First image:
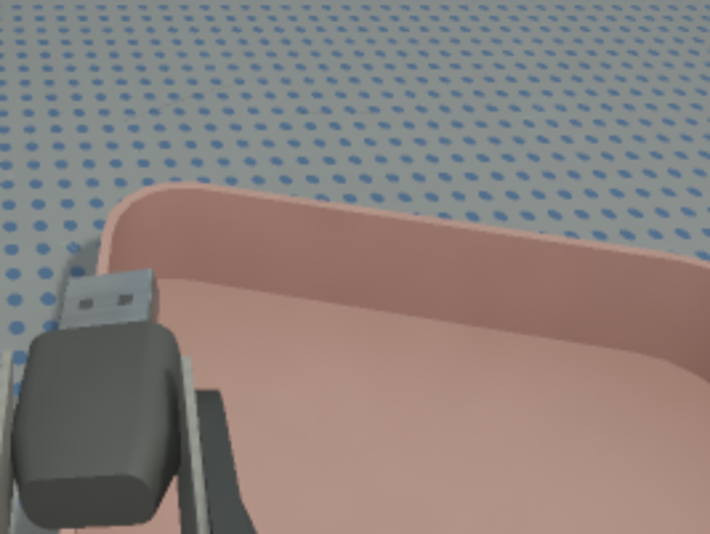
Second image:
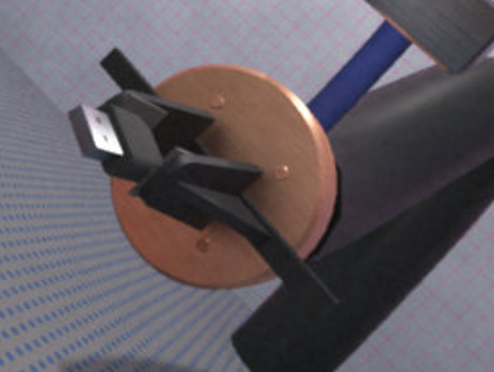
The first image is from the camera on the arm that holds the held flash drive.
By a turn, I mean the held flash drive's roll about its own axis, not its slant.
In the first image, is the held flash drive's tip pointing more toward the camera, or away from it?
away

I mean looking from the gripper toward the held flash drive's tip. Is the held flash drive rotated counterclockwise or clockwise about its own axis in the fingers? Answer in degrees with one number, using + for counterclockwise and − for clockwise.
15

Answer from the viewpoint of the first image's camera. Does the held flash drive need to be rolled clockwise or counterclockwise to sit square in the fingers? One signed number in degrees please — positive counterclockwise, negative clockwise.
-15

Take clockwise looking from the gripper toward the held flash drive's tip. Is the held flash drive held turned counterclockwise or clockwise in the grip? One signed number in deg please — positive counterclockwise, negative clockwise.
15

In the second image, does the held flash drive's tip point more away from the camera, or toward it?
toward
